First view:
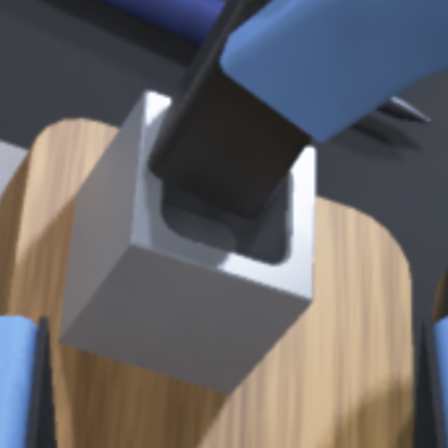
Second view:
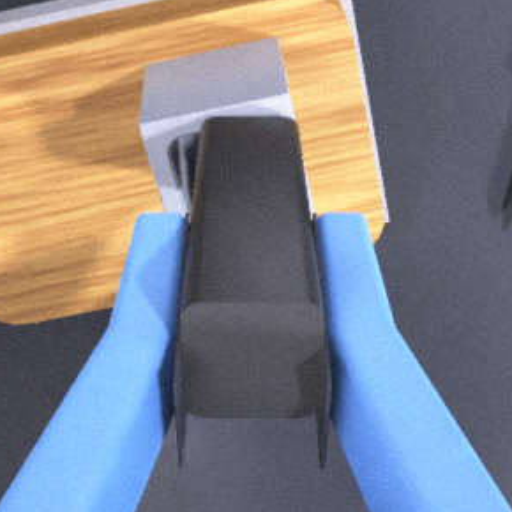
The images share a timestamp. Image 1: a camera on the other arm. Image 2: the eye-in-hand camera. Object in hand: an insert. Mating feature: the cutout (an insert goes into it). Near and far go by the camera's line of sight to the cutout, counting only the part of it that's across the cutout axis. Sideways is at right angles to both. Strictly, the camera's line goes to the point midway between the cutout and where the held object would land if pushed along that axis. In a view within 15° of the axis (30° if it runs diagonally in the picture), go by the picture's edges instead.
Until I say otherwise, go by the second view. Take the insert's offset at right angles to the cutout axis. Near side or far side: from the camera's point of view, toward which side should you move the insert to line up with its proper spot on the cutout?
Far side
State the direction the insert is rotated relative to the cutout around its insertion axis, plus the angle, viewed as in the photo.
clockwise, 12°
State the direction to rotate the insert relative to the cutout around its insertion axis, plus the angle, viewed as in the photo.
counterclockwise, 12°
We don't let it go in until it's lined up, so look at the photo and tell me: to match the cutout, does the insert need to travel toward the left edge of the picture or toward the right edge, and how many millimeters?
Toward the left edge, 4.1 mm
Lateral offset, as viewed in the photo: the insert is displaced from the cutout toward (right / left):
Right
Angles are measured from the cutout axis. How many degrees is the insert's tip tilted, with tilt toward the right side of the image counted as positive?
2°
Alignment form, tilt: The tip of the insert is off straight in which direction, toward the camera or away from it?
The tip is off straight by 4° away from the camera.
